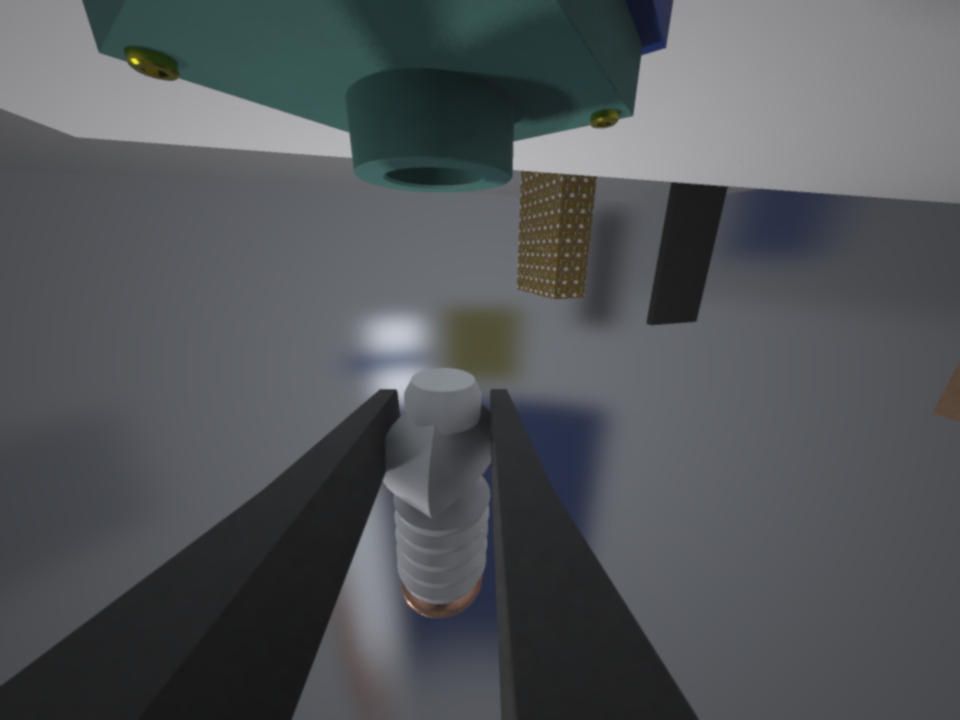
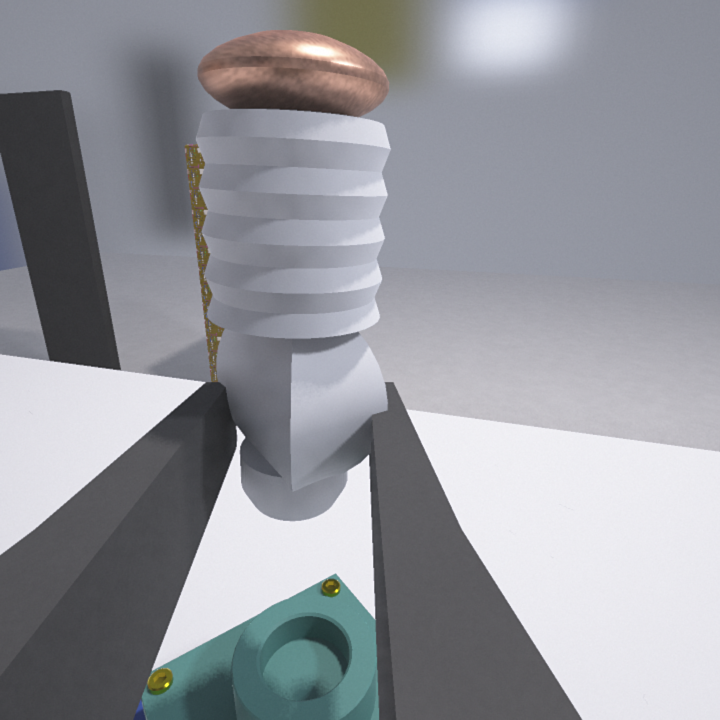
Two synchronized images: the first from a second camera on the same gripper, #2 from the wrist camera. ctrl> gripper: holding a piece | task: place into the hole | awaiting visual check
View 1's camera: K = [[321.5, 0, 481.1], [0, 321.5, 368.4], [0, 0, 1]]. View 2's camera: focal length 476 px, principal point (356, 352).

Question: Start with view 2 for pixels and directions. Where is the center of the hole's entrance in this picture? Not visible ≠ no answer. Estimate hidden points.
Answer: (304, 652)

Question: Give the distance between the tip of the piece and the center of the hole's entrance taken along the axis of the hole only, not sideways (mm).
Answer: 54.2 mm

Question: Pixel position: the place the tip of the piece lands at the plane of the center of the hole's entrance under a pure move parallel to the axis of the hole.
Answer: (303, 661)

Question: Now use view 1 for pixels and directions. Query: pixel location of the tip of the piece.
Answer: (443, 378)

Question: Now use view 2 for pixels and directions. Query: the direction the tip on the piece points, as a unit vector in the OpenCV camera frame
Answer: [-0.05, 0.94, 0.34]

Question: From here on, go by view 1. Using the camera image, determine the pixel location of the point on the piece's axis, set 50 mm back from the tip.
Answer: (442, 507)

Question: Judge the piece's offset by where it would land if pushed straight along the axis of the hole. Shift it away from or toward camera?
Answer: Away

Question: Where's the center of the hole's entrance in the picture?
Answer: (435, 179)

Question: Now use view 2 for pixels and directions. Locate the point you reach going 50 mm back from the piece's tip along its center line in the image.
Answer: (295, 277)

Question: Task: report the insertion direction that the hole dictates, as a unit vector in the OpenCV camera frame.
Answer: [0.00, 0.94, 0.34]

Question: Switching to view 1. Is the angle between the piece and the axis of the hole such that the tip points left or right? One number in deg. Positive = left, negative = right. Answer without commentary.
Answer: -2.6

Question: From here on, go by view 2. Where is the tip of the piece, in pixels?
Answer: (294, 492)

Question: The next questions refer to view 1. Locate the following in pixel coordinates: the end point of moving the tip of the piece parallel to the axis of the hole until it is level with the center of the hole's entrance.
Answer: (434, 177)

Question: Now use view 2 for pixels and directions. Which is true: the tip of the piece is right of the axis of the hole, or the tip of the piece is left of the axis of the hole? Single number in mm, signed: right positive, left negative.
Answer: -0.4

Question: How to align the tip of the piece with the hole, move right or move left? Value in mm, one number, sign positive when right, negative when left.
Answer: 0.4

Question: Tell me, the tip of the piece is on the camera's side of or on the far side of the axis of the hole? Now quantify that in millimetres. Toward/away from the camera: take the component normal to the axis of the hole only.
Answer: camera's side, 2.4 mm

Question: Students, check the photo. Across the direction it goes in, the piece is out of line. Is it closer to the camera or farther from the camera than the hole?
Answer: Closer
